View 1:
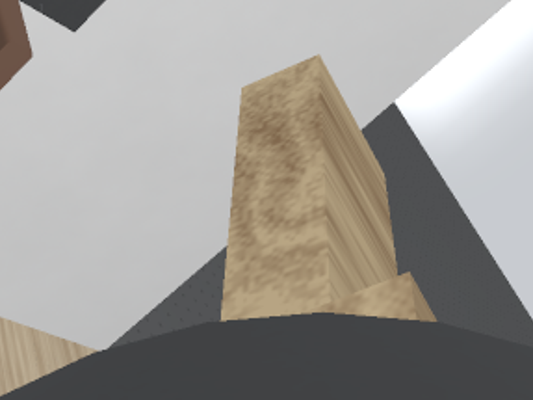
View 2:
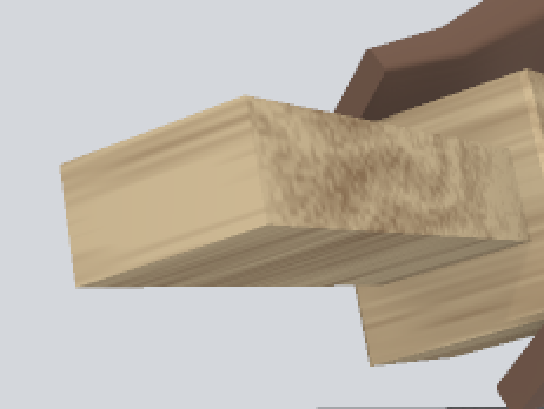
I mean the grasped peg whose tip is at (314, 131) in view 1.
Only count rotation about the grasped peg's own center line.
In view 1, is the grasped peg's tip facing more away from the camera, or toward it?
away
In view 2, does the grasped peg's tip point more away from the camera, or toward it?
toward
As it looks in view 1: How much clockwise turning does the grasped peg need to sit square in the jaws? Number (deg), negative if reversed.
25
